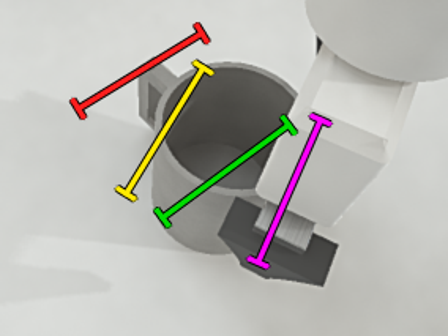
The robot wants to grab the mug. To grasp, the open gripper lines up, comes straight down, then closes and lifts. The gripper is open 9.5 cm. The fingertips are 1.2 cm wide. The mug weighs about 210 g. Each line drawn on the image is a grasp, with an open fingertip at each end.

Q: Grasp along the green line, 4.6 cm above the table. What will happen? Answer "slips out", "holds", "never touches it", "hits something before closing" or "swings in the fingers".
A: holds
